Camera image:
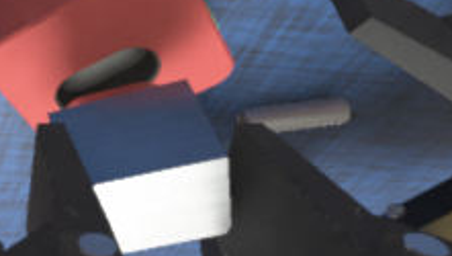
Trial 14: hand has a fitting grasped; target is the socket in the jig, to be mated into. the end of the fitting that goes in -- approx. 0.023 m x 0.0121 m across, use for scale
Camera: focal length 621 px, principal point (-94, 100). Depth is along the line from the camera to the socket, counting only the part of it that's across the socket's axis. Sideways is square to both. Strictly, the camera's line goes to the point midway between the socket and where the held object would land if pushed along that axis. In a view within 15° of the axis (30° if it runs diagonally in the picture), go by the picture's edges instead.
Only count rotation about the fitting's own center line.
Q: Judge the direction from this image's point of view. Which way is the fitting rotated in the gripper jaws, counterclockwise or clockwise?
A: counterclockwise

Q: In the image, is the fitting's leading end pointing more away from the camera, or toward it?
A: away

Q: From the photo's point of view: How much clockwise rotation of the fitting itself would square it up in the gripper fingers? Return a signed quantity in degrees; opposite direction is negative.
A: 20
